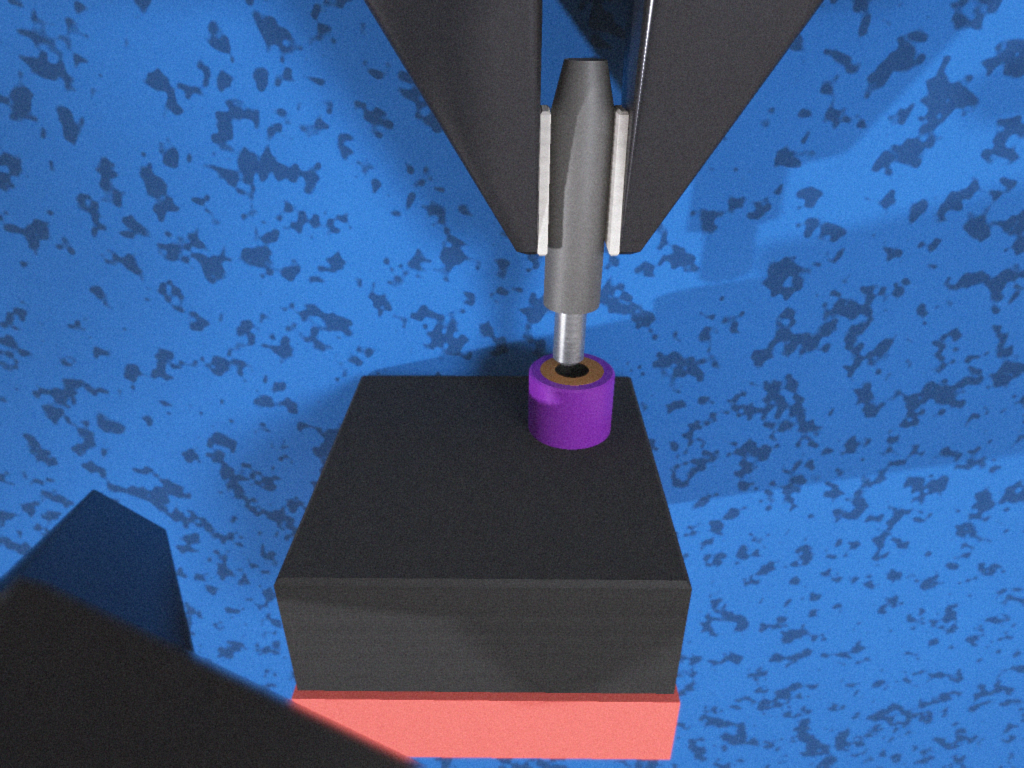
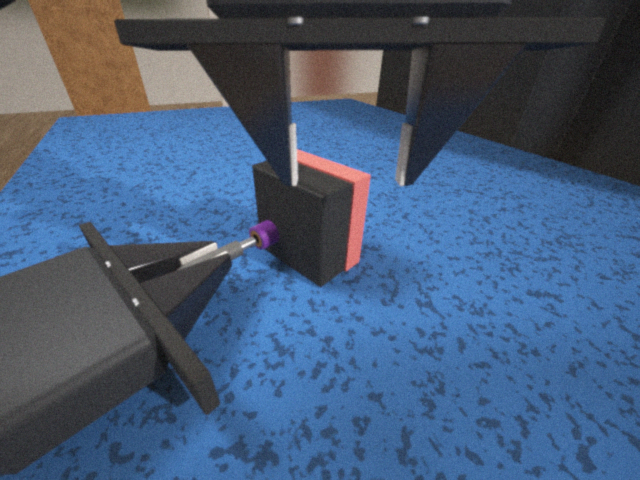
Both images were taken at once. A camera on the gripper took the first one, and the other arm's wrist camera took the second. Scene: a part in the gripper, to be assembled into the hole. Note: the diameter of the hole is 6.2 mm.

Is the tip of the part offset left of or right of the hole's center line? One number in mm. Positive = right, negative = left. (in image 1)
-1
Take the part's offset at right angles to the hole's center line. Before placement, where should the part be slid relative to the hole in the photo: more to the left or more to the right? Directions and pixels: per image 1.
It should be slid more to the right.
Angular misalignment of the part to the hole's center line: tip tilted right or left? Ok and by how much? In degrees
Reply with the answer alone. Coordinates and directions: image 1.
0.8 degrees left
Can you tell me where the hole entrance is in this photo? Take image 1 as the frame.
[571, 369]
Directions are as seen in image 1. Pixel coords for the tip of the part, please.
[568, 360]
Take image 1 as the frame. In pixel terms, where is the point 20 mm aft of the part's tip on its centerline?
[574, 252]
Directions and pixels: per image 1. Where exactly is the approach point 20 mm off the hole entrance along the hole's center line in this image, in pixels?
[576, 263]
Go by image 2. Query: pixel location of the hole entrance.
[256, 238]
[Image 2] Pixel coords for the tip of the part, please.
[254, 240]
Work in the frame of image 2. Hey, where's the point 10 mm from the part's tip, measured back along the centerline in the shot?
[240, 247]
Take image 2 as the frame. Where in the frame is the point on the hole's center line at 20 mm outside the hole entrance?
[227, 252]
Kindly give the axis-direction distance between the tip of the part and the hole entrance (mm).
2
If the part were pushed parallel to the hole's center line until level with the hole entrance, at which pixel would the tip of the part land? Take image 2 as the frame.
[256, 239]
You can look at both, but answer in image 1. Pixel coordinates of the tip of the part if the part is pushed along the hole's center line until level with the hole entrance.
[567, 370]
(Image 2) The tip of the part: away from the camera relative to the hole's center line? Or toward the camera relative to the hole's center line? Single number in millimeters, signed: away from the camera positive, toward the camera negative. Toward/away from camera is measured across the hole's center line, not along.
-1
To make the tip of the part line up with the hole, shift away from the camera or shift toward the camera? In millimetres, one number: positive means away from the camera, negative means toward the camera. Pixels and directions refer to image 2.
1
